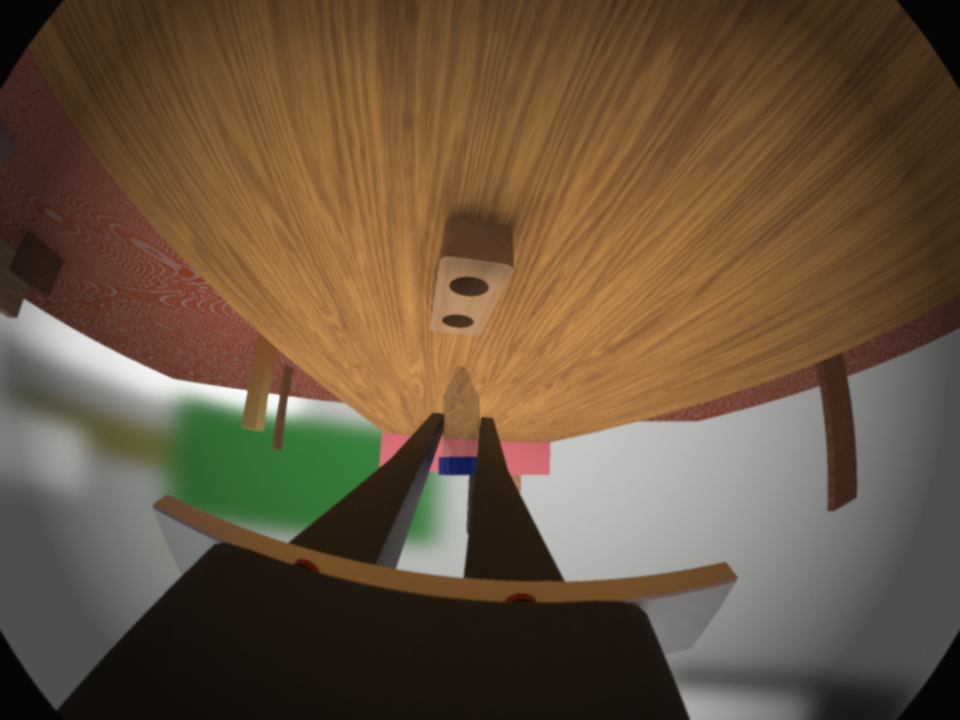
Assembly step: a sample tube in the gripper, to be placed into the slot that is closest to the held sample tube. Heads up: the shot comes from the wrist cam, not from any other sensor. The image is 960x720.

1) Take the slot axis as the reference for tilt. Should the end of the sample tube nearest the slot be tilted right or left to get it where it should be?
right
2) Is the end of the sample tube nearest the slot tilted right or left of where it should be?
left
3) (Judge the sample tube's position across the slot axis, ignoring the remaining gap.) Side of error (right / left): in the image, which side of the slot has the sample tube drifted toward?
Left
